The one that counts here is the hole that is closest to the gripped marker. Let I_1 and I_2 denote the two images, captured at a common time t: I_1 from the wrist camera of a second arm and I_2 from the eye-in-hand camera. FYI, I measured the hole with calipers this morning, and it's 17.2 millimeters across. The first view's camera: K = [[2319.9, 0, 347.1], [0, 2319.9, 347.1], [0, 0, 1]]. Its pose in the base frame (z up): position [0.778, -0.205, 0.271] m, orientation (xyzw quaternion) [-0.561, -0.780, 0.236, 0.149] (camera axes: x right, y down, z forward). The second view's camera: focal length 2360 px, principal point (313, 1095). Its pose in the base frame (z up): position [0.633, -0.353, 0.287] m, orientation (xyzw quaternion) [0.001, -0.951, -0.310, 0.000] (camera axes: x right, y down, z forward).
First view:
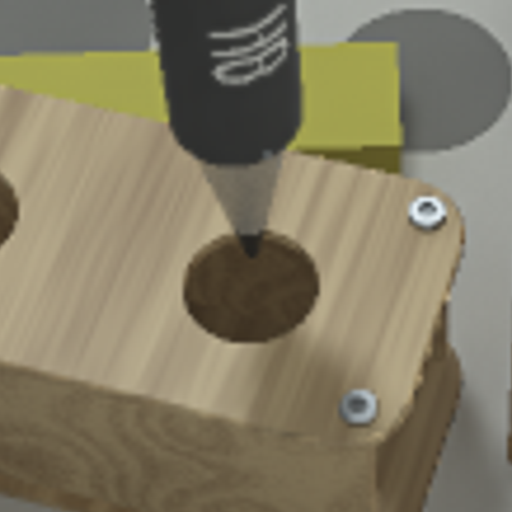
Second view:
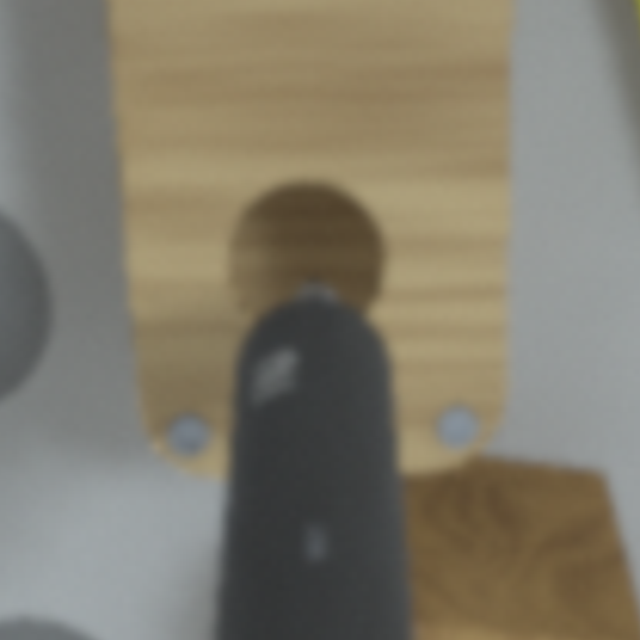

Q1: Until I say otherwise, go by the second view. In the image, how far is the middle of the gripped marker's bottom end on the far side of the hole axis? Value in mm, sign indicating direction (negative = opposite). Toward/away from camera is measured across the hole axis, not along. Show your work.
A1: The second view: leading end at (313, 285), hole at (306, 263)
The first view: leading end at (252, 253), hole at (250, 285)
Let g be the gap along the axis, d the offset away from the second view's camera, and s the offset to the right in the second view
s ≈ 0.8 mm
In the second view it looks 2.2 mm out along the axis: 0.29 g + 0.96 d = 2.2
In the first view it looks 3.9 mm out along the axis: 0.56 g - 0.37 d + 0.74 s = 3.9
Solving: g = 6.2 mm, d = 0.4 mm
Answer: +0.4
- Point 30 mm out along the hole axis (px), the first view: (232, 138)
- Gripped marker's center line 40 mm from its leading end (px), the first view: (227, 41)
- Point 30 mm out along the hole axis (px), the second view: (305, 358)
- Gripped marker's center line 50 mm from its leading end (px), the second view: (313, 464)
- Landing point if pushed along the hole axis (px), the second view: (313, 267)
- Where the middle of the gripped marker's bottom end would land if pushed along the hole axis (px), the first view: (256, 281)
